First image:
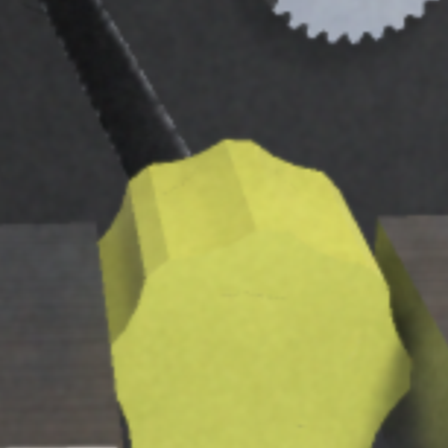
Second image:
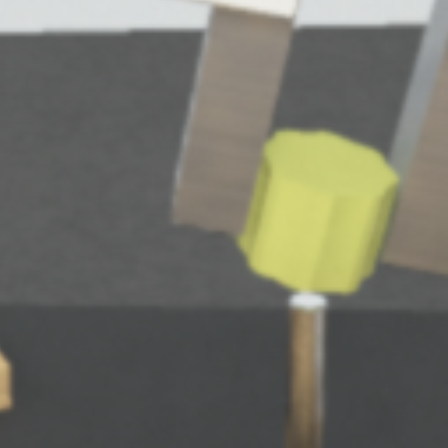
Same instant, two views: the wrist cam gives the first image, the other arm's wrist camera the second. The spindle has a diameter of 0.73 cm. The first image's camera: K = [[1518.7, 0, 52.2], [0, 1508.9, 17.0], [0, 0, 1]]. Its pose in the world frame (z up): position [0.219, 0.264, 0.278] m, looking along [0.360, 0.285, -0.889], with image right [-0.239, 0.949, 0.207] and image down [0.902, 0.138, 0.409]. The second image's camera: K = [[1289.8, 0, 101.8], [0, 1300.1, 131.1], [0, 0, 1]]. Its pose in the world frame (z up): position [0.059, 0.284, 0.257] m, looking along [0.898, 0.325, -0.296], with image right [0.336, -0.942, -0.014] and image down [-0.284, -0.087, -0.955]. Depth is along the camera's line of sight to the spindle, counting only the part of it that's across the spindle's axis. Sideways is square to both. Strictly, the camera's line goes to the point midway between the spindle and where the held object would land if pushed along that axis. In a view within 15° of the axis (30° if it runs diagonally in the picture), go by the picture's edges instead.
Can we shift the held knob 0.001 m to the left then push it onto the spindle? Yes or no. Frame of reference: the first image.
No. Swing the held knob's rear end 6° to the right and 12° away from the viewer, pivoting on its leading end. Then make that move, and slide it straight on.
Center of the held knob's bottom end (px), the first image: (226, 263)
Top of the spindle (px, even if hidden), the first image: (187, 217)
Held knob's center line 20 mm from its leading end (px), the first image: (257, 366)
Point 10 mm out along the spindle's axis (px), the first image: (216, 270)
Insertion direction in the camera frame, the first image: [-0.21, -0.41, 0.89]
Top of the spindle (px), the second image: (308, 300)
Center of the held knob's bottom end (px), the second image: (303, 256)
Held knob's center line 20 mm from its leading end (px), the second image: (327, 166)
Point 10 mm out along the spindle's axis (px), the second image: (310, 252)
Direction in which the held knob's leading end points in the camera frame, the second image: [-0.15, 0.89, 0.44]
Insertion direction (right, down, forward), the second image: [0.01, 0.95, 0.30]
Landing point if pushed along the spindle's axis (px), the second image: (302, 300)
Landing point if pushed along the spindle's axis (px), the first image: (198, 214)
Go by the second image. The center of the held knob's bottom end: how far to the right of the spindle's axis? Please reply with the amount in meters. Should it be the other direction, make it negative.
-0.001
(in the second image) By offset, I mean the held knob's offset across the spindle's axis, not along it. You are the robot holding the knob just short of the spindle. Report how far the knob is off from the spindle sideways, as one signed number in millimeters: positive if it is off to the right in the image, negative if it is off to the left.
-1 mm
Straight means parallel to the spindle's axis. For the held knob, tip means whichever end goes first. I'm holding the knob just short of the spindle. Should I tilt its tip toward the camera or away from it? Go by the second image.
Toward the camera.
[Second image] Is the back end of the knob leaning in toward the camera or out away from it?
toward
